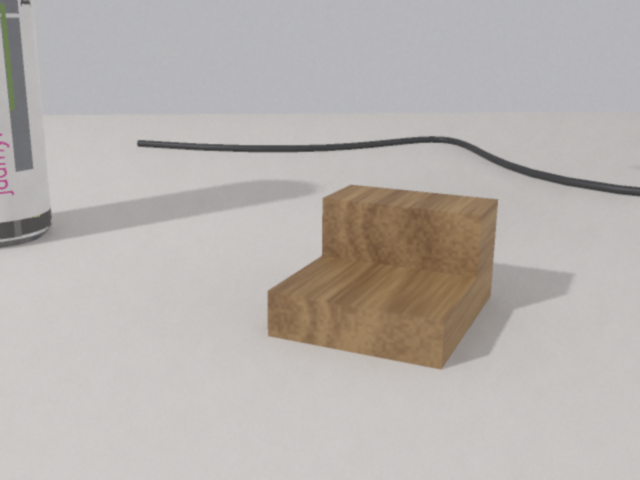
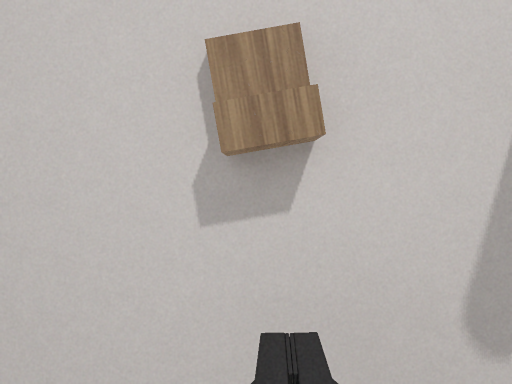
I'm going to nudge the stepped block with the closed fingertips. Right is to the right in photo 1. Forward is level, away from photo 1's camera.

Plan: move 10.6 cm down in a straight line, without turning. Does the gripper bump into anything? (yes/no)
no
